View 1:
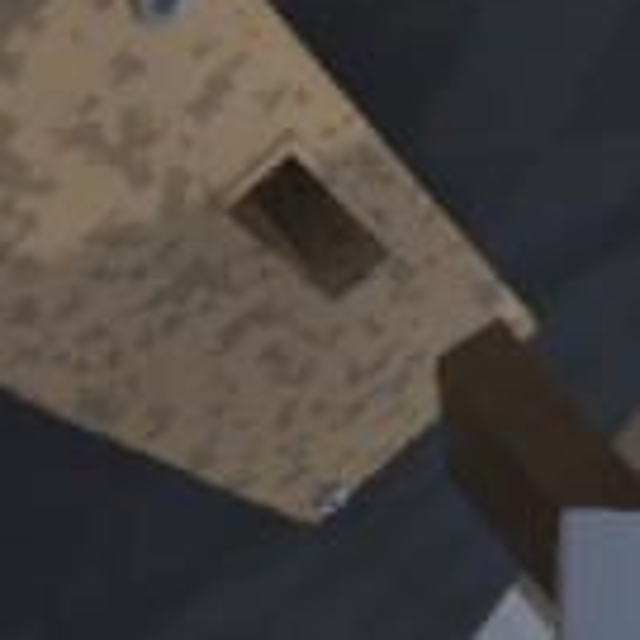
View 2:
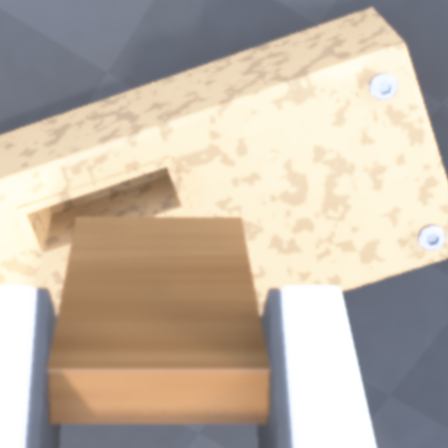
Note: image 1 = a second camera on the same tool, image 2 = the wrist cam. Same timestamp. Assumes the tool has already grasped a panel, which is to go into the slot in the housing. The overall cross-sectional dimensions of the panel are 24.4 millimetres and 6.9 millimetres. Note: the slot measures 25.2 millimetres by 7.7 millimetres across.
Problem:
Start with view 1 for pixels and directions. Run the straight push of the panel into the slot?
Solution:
No. Twist the panel 20° anticlockwise, as seen from its tail end. Move the panel 1.5 mm to the left and 9.9 mm toward the viewer. Then guide it straight in.
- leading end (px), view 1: (470, 401)
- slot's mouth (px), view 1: (314, 234)
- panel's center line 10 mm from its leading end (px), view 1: (536, 480)
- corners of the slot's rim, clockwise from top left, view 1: (222, 211), (291, 151), (392, 253), (334, 304)
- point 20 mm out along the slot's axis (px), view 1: (440, 392)
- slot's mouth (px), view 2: (103, 210)
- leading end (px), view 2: (158, 237)
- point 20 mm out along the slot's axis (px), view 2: (96, 267)
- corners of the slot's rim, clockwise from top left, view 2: (25, 213), (167, 166), (182, 206), (42, 253)
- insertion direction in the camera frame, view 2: [0.00, -0.25, 0.97]
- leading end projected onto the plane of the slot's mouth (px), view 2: (158, 187)
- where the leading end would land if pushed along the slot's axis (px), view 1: (359, 265)
